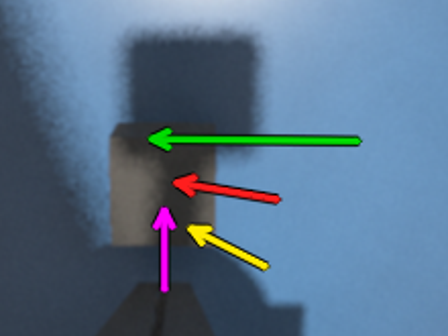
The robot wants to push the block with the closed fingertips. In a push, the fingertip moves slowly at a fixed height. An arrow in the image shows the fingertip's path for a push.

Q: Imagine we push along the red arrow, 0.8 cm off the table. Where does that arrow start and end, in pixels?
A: From (276, 199) to (177, 182)

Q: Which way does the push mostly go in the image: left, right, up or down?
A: left

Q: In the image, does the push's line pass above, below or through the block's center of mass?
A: Through it

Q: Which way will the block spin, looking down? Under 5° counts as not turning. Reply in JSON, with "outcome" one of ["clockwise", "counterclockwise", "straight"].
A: {"outcome": "straight"}
